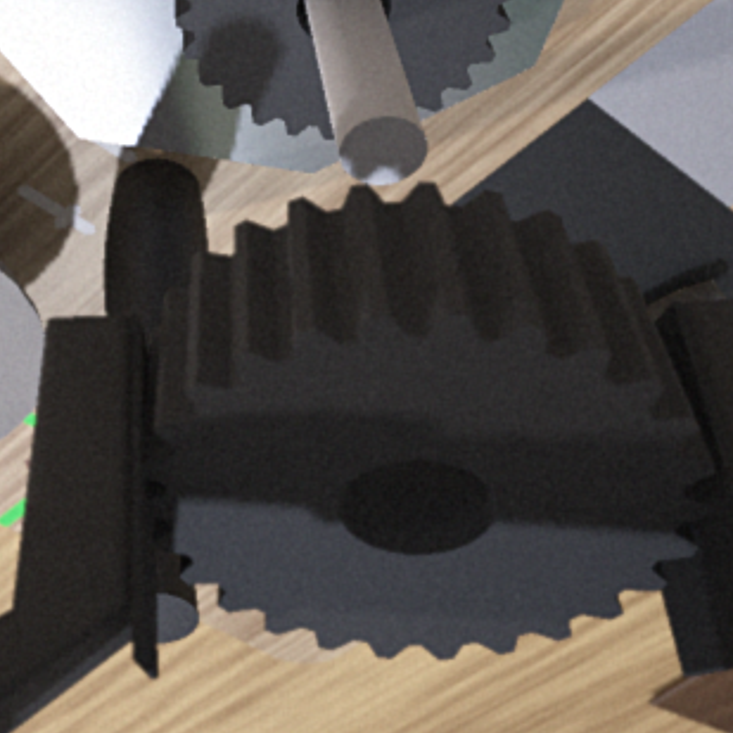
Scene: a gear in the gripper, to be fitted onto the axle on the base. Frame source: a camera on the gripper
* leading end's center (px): [394, 367]
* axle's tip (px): [383, 151]
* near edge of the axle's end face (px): [375, 117]
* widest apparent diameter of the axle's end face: 89 px
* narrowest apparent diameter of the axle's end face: 67 px
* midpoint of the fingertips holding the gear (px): [387, 345]
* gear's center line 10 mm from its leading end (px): [407, 452]
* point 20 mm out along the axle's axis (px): [416, 270]
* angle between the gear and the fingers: 23.3 deg
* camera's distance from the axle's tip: 14.0 cm
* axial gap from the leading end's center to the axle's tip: 2.8 cm
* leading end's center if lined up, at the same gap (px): [432, 328]
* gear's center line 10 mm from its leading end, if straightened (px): [413, 452]
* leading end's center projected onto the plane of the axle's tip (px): [353, 187]
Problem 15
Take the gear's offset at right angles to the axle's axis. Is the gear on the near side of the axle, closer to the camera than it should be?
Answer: No
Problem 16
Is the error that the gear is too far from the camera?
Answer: Yes
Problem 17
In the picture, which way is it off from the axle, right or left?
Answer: left
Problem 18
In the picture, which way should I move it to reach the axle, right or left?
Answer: right
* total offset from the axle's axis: 0.7 cm
